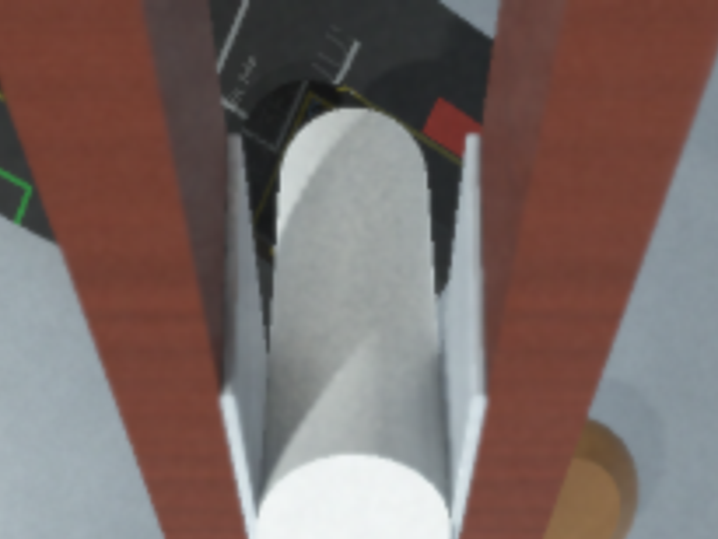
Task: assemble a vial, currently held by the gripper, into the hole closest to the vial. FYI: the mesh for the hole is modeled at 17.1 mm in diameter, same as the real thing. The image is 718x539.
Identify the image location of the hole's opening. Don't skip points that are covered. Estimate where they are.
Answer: x=314, y=172
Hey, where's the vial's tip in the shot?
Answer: x=353, y=181
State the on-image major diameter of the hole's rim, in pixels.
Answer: 182
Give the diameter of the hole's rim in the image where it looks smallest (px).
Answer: 156
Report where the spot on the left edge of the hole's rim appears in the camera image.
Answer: x=235, y=173
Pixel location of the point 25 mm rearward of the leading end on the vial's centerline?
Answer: x=353, y=327
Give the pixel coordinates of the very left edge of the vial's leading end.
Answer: x=287, y=175
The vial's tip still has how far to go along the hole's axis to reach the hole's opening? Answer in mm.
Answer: Can't tell exactly when looking along the axis: roughly 0 to 16 mm. A side view would settle it.
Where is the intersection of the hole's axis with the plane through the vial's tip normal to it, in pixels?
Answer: x=330, y=175
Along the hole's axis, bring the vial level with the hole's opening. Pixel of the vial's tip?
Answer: x=336, y=177
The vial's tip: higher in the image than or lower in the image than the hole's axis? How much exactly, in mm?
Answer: 0 mm
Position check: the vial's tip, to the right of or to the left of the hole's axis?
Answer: right
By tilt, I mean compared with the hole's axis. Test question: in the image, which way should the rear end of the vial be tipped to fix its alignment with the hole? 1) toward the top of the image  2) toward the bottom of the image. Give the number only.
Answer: 1
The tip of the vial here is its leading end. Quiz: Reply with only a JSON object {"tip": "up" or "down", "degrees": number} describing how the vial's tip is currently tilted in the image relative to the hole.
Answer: {"tip": "up", "degrees": 25}
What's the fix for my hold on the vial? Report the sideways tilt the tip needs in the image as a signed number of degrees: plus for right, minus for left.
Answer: -10°
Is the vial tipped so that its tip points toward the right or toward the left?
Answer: Its tip points toward the right.
